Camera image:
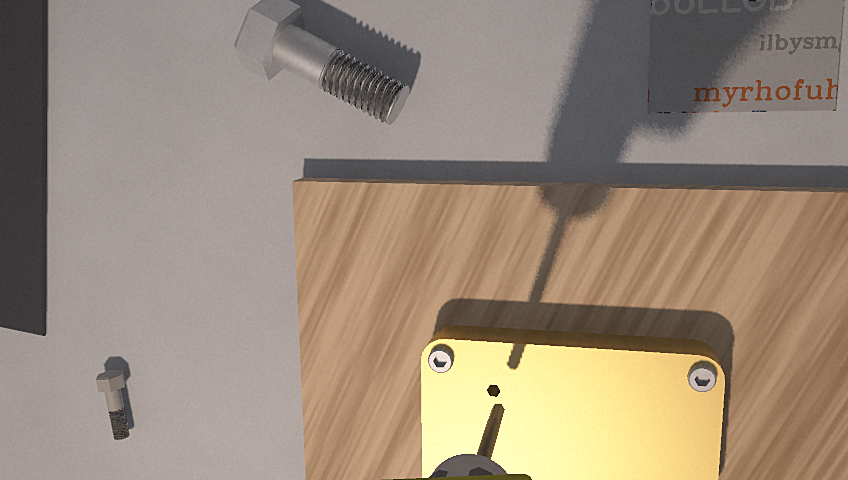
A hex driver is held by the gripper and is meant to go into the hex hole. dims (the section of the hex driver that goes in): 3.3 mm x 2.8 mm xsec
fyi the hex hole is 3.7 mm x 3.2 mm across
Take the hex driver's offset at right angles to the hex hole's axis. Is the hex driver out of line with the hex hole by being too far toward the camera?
Yes
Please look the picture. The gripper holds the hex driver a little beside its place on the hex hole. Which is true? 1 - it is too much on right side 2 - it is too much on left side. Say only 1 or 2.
1
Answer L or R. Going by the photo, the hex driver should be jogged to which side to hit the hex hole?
L
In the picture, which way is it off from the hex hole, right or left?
right
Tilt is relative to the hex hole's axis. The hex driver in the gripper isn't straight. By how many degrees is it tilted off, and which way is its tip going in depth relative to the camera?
4°, tip away from the camera
